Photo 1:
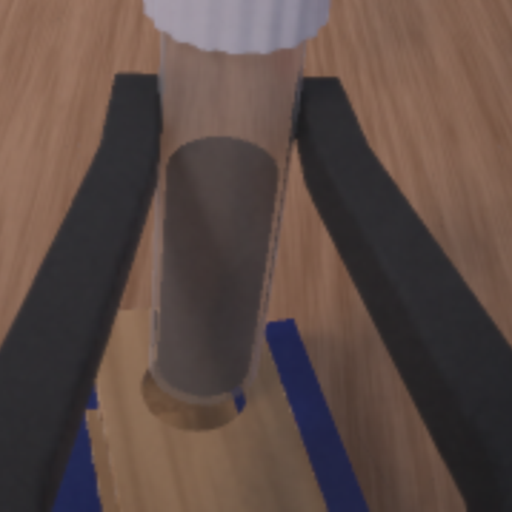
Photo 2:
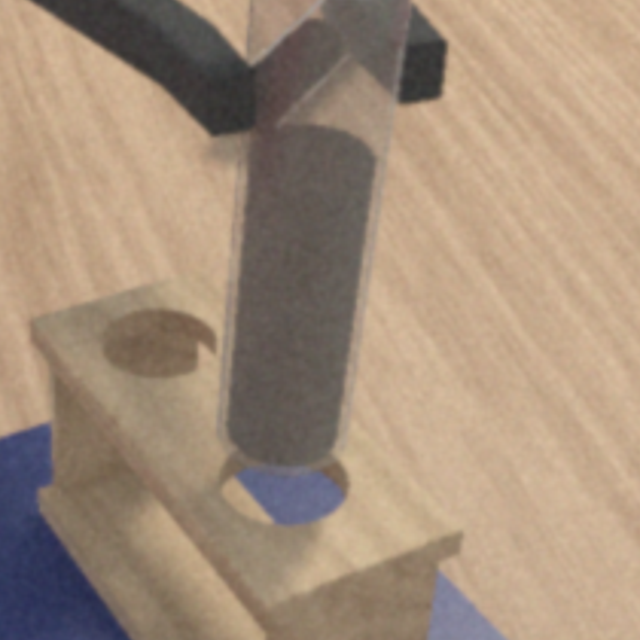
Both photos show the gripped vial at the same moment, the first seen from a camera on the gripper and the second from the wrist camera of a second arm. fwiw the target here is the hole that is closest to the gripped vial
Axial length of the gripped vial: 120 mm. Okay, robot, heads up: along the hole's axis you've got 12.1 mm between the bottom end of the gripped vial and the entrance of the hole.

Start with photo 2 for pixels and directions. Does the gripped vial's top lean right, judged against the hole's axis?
Yes
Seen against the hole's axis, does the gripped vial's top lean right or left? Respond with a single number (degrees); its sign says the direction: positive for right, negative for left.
2
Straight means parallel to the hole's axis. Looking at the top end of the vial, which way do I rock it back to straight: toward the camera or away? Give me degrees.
Away from the camera, 2°
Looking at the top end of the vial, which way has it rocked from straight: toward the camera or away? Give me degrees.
Toward the camera, 2°
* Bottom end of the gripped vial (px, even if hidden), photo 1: [203, 364]
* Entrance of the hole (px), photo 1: [195, 388]
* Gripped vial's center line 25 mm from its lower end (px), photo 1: [210, 302]
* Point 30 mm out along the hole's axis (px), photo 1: [205, 322]
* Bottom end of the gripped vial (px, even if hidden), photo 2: [281, 435]
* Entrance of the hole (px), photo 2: [284, 480]
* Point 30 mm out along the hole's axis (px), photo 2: [291, 365]
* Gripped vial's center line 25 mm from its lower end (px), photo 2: [292, 339]
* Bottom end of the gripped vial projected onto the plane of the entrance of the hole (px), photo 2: [278, 480]
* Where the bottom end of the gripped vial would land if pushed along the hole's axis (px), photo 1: [199, 389]
